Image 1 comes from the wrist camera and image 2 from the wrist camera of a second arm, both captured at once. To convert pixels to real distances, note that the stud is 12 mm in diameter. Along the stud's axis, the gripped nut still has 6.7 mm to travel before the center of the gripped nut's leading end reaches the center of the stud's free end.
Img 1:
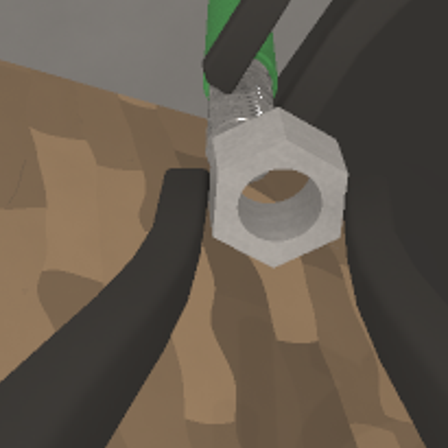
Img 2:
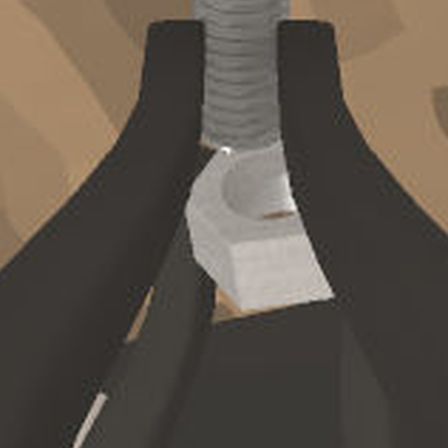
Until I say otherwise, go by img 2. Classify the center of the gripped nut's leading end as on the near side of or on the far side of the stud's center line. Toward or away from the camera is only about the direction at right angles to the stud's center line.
Near side
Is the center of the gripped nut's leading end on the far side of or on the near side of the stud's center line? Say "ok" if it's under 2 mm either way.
Near side
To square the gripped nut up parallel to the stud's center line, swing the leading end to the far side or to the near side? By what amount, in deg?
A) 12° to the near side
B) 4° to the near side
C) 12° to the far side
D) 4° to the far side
D
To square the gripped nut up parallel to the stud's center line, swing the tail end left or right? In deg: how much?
8° left
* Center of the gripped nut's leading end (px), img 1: (271, 168)
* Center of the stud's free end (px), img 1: (242, 151)
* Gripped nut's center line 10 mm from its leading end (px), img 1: (279, 204)
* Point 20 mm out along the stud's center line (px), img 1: (243, 207)
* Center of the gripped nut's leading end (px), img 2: (271, 183)
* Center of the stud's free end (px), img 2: (240, 125)
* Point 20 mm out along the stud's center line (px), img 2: (239, 257)
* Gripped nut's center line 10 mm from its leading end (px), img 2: (281, 245)
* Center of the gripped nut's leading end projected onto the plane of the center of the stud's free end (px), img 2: (271, 137)
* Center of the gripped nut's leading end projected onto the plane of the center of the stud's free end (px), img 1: (270, 151)
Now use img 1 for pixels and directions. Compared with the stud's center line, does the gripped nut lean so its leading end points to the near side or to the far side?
Near side
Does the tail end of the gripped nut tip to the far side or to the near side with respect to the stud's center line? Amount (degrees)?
8° to the far side
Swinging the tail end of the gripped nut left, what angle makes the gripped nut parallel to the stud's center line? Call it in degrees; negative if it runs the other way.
+5
